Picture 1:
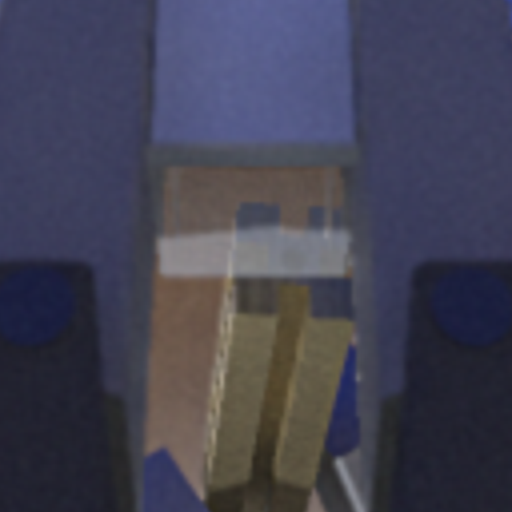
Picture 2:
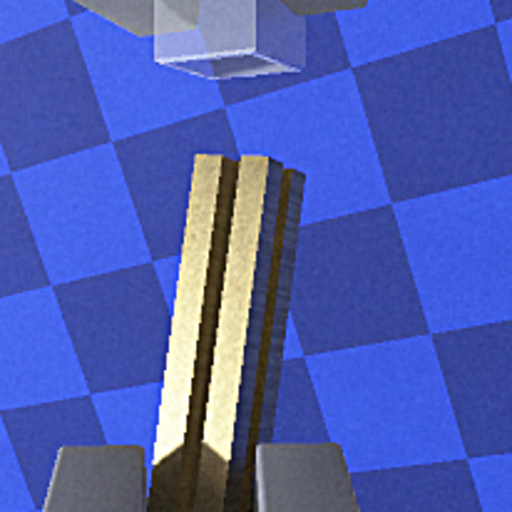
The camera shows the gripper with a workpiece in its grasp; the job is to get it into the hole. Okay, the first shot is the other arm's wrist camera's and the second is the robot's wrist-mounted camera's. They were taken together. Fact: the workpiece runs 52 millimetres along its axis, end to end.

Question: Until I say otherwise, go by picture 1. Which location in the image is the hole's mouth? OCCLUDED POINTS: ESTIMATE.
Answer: (253,188)
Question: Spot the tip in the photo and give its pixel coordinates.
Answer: (294,259)
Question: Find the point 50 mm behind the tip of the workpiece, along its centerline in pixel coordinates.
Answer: (250,493)
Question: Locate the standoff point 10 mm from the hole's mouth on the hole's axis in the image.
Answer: (253,234)
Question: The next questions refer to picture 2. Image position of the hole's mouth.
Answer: (231,67)
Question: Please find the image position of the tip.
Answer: (251,164)
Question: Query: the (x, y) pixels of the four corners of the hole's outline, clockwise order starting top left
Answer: (167,63), (251,54), (292,70), (213,78)
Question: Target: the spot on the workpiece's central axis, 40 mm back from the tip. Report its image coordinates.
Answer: (207,496)
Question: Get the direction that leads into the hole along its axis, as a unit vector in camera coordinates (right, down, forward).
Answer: [0.00, -1.00, 0.02]
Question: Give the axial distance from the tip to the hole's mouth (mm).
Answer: 12.5 mm
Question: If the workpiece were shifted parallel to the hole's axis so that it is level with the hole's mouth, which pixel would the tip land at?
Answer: (251,62)
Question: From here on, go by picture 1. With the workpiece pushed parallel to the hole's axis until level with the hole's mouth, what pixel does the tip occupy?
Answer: (297,203)
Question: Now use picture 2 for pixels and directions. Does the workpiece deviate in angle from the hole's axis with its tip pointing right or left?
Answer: right
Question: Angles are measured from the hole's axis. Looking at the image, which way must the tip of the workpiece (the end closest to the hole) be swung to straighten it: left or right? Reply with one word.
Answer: left
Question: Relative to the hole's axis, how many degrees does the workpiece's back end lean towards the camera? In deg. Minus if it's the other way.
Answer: 5
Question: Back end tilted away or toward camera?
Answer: toward
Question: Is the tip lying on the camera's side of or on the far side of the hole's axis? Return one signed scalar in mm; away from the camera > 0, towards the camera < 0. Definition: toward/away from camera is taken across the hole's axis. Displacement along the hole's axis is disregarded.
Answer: -2.7
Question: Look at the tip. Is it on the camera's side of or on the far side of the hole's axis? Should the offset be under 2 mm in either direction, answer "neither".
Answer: camera's side
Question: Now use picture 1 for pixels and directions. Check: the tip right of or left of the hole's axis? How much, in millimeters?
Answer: right, 3.5 mm
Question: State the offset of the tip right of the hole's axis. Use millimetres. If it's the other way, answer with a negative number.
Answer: 3.5
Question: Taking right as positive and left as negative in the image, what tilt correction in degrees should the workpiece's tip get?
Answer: -4°
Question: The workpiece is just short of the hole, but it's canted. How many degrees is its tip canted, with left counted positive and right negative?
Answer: -4°
